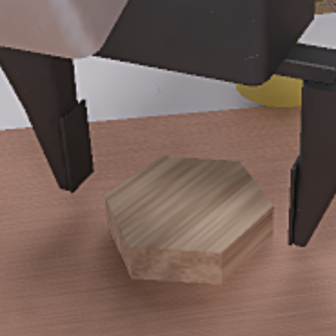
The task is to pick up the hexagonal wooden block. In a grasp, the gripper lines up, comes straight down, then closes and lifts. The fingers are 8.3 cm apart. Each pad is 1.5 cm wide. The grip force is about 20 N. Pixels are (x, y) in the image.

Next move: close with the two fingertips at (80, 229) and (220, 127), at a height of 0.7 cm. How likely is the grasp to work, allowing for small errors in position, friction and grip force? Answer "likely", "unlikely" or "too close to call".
too close to call
